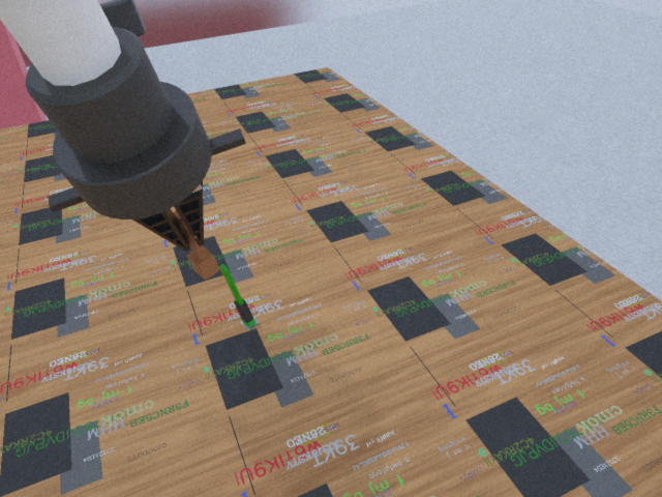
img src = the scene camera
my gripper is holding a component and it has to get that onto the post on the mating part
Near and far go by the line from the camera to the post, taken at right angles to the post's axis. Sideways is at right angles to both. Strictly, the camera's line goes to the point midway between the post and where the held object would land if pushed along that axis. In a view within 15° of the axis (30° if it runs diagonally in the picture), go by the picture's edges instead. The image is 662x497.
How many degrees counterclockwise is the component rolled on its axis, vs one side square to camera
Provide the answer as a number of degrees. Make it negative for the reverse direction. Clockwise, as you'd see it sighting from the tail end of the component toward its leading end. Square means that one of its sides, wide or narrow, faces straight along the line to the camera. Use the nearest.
14
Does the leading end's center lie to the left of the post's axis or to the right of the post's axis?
left
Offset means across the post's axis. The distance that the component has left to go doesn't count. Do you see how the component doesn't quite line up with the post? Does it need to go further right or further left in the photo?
It needs to go further right.
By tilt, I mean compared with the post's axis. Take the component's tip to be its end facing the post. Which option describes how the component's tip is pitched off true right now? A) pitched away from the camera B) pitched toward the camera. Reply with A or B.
B
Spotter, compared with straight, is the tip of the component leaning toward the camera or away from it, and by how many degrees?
Toward the camera, 3°
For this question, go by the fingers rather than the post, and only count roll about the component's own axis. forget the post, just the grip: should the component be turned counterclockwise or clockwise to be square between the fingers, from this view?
clockwise
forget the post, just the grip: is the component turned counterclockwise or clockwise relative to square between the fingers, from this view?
counterclockwise
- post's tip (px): (223, 267)
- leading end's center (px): (207, 270)
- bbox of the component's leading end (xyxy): [194, 260, 220, 280]
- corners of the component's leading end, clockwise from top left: (194, 270), (209, 260), (220, 269), (205, 280)
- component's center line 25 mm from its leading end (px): (195, 247)
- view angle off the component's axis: 51 deg
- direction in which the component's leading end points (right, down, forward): [0.21, 0.73, 0.65]
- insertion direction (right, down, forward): [0.18, 0.71, 0.68]
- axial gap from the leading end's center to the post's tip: 5.9 mm
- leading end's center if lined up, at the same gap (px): (220, 262)
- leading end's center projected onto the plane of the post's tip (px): (210, 275)
